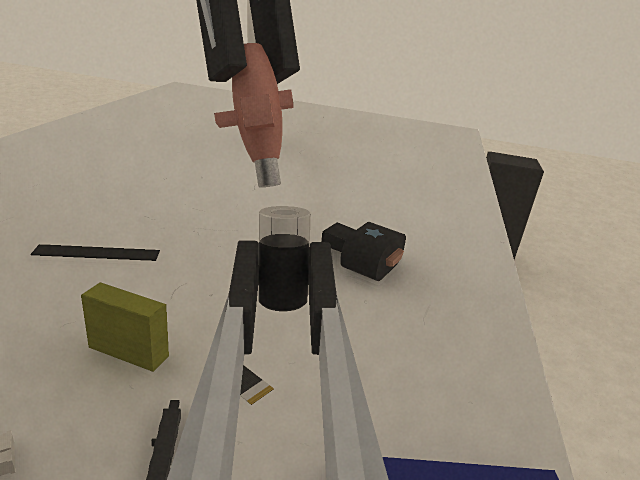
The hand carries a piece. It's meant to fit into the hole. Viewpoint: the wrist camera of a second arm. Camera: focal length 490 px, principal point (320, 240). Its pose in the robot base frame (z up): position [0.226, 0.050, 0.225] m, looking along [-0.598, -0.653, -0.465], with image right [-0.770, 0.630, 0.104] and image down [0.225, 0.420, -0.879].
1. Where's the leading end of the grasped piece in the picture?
(269, 185)

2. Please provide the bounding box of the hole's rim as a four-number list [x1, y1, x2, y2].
[271, 208, 298, 214]

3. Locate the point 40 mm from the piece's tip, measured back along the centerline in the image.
(252, 72)

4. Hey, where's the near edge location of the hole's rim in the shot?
(285, 214)

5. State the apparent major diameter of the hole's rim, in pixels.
27 px

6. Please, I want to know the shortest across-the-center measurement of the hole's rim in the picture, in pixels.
6 px

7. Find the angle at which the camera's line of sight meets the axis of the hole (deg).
77°

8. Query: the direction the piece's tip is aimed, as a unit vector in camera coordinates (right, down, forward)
[0.15, 0.99, 0.04]

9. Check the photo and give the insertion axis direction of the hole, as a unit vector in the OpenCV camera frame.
[-0.04, 0.96, 0.28]

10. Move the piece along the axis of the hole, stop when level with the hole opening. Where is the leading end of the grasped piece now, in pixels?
(269, 206)

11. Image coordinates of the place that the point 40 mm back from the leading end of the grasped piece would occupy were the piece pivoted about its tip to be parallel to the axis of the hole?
(271, 66)

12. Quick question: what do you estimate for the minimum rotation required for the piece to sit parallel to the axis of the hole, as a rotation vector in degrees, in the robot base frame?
[-18, 1, -1]

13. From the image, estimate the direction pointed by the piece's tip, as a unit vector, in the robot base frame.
[0.08, 0.48, -0.87]

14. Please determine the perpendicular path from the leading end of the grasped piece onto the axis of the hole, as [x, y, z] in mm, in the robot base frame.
[0.1, 9.4, 1.9]

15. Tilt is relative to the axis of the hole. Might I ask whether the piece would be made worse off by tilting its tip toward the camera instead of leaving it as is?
Yes

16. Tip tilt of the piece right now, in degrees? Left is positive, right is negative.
-10°

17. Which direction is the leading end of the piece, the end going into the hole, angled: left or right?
right

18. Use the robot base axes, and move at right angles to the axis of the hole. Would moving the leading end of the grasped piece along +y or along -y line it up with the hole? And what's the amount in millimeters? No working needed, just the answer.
+y, 9.4 mm

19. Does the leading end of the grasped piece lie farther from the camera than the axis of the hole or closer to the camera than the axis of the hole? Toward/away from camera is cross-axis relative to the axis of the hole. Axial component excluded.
Farther
